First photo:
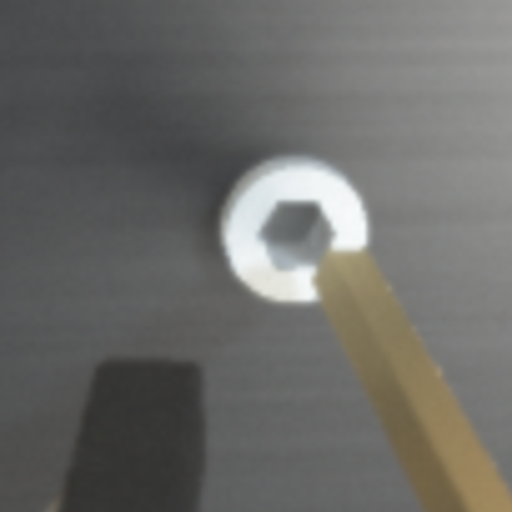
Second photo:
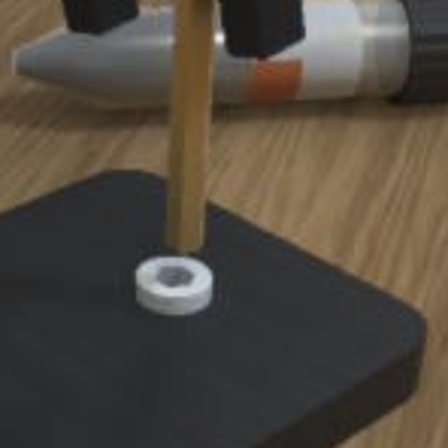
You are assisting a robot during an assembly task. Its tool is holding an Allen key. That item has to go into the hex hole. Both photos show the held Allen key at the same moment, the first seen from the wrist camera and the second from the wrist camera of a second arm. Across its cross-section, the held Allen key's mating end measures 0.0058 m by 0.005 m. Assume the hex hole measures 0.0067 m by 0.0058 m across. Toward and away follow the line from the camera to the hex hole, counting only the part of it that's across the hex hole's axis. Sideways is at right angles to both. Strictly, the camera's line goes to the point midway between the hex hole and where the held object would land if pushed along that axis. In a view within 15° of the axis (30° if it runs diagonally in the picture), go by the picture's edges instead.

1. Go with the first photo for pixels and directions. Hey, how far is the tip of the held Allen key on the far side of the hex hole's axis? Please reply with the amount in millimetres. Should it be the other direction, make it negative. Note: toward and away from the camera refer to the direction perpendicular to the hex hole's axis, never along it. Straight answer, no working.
2.3
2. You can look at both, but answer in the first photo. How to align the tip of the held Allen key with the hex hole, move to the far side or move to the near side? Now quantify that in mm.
2.3 mm to the near side
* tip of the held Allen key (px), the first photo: [345, 277]
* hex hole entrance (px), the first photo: [296, 235]
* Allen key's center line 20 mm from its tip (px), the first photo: [396, 371]
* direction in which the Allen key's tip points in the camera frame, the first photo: [-0.17, -0.34, 0.92]
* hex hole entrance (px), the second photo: [174, 276]
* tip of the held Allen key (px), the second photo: [184, 244]
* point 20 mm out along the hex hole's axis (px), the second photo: [179, 155]
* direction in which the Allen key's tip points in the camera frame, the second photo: [-0.03, 0.81, 0.58]
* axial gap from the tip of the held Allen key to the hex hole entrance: 7.1 mm
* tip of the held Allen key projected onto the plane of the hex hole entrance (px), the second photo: [181, 286]
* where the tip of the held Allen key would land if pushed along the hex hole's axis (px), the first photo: [330, 248]
